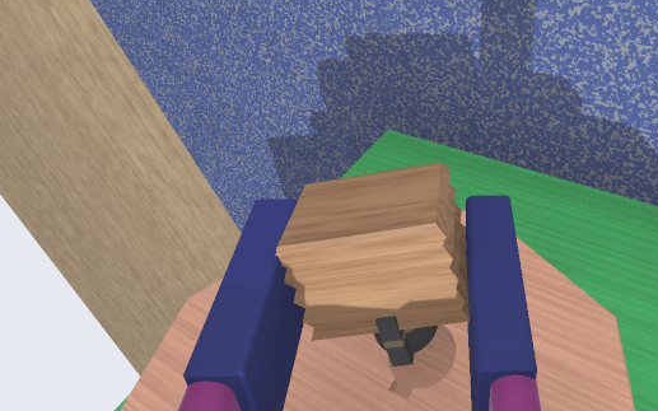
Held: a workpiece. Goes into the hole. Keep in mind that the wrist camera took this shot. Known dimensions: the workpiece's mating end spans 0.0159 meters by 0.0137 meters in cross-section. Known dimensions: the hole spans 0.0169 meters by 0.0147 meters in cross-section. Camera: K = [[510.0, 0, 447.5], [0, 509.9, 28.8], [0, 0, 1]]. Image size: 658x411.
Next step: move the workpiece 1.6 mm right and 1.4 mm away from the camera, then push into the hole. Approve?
No. Tilt the workpiece's rear end 7° right and 6° toward the camera, pivoting on its tip. Twist it 26° clockwise, as seen from its rear end. Then make that move, and guide it straight in.

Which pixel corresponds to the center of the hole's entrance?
(421, 351)

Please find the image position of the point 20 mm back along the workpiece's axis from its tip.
(383, 253)

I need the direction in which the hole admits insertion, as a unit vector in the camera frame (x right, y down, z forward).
[0.08, 0.89, 0.44]

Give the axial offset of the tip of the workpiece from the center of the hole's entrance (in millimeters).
11.0 mm

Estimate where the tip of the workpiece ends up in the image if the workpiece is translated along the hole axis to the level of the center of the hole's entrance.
(415, 360)
